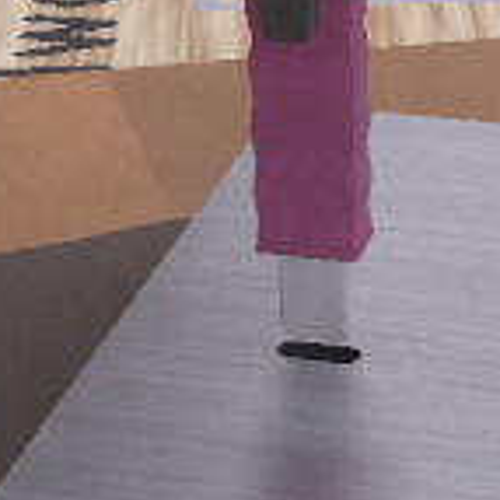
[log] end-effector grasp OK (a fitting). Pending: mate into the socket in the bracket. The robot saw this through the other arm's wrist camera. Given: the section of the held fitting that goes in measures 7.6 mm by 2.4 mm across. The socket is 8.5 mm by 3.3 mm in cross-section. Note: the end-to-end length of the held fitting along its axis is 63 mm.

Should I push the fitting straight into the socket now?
Yes. It's lined up and straight, so push it straight in.
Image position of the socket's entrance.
[319, 352]
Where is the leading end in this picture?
[318, 335]
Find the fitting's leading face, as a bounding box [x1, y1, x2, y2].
[288, 328, 348, 343]
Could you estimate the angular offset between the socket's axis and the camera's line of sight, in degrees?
59°
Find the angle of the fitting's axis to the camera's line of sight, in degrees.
59°
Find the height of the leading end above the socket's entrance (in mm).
1.8 mm
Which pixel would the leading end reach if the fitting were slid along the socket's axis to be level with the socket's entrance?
[318, 351]
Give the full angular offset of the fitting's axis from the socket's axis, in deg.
0°
